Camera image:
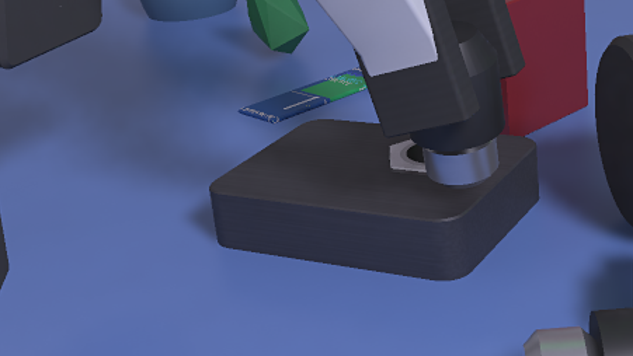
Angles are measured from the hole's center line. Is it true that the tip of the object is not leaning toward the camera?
Yes
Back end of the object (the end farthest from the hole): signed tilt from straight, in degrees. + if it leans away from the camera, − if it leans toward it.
-8°
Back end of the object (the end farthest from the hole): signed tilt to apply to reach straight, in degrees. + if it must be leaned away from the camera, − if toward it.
8°
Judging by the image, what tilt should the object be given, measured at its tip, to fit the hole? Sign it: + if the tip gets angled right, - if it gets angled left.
-3°
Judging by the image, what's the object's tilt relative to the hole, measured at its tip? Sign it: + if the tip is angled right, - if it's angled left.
3°
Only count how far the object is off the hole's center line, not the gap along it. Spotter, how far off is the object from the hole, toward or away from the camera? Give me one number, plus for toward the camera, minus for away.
+27.7 mm
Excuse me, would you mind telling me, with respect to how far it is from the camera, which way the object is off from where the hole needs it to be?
Too near the camera
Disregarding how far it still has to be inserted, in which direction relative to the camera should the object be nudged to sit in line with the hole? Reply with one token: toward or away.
away
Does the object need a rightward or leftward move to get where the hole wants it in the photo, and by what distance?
Leftward, 5.5 mm
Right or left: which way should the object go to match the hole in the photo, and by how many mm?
Left, 5.5 mm
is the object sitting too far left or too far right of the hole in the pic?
too far right
